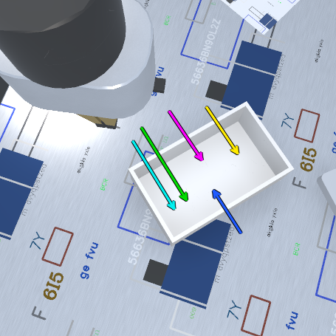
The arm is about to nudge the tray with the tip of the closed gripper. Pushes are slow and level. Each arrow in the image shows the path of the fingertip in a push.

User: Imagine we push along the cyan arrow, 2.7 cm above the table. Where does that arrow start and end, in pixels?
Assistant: From [133, 141] to [174, 208]

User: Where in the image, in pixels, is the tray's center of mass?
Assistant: [208, 175]

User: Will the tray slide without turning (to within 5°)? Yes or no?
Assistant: No
